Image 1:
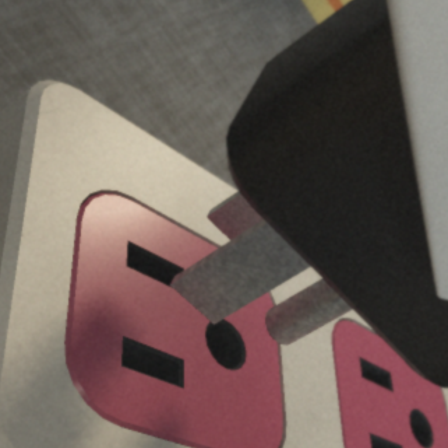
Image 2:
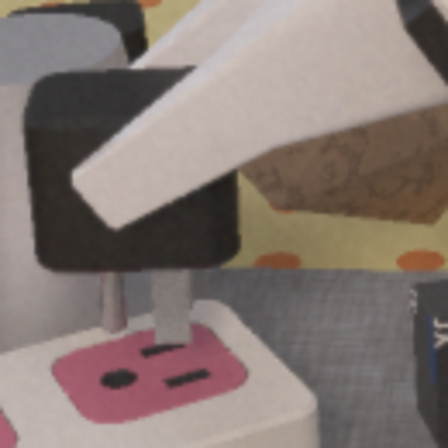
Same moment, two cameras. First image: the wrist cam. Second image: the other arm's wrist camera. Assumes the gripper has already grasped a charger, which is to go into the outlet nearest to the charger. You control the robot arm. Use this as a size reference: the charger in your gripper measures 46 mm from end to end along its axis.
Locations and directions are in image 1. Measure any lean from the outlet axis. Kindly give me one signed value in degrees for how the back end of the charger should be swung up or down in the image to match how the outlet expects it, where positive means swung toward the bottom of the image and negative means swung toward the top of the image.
+2°
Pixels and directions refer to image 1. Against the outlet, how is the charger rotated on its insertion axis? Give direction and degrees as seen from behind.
Clockwise 24°
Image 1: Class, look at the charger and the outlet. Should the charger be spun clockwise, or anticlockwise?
anticlockwise
